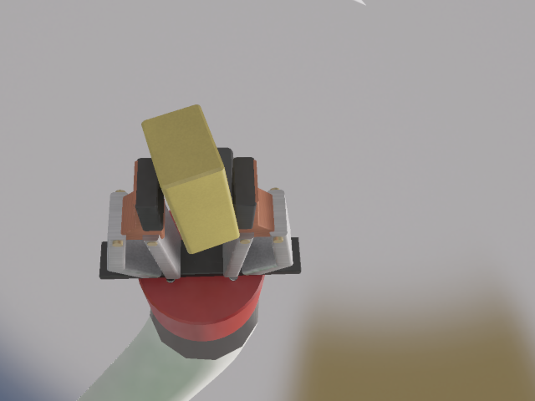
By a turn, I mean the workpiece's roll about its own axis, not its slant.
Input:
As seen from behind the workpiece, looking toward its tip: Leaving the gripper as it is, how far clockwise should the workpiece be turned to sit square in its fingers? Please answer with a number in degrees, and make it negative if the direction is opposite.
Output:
-16

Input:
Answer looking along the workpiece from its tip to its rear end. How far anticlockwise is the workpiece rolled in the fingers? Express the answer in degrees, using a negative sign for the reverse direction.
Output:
16

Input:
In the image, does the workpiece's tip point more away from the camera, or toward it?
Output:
Toward

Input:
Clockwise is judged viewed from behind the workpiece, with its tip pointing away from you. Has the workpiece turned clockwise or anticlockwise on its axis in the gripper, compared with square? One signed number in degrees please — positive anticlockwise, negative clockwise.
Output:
-16
